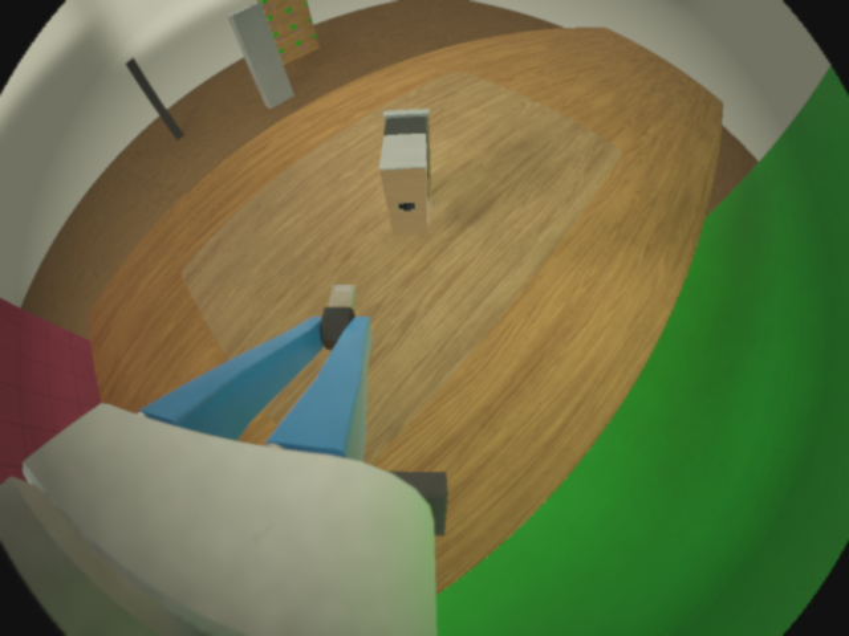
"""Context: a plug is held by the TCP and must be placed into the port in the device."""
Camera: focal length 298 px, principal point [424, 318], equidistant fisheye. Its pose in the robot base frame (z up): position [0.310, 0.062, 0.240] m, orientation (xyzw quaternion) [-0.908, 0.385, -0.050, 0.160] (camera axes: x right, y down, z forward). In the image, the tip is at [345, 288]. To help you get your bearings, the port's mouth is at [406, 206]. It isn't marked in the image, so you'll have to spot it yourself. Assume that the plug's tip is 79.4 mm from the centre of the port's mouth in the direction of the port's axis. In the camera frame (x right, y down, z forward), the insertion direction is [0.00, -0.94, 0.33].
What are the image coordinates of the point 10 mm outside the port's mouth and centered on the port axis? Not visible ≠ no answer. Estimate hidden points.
[406, 216]
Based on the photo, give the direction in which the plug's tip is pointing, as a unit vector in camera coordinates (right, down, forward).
[0.01, -0.86, 0.51]
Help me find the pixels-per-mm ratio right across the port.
1.4
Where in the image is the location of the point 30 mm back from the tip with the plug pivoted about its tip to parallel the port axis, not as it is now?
[339, 346]
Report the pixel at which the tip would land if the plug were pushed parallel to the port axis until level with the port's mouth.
[361, 176]
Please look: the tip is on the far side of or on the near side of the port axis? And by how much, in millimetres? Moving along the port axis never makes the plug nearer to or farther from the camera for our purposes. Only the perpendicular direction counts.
near side, 26.0 mm
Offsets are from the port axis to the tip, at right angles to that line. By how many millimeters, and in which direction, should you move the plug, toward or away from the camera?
26.0 mm away from the camera
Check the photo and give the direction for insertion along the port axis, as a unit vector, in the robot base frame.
[0.72, 0.70, 0.00]
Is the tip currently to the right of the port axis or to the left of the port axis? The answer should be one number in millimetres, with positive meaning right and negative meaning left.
-32.4
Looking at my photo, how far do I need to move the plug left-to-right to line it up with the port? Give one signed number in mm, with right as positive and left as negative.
+32.4 mm
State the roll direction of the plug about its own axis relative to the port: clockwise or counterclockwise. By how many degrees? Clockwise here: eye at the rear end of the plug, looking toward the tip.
Hard to tell from this view: probably between 13.0° clockwise and 15.0° counterclockwise. A closer look or another angle would help.
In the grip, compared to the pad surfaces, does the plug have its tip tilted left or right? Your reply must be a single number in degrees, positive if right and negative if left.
0.4
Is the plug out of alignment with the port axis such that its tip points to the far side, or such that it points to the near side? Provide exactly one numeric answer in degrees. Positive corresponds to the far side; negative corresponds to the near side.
10.9
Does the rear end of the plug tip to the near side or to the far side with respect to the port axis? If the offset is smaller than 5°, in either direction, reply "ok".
near side
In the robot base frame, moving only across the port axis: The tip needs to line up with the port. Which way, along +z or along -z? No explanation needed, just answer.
-z
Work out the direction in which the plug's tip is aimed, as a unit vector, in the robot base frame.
[0.70, 0.69, -0.19]
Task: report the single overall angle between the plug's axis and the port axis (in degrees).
11.2°
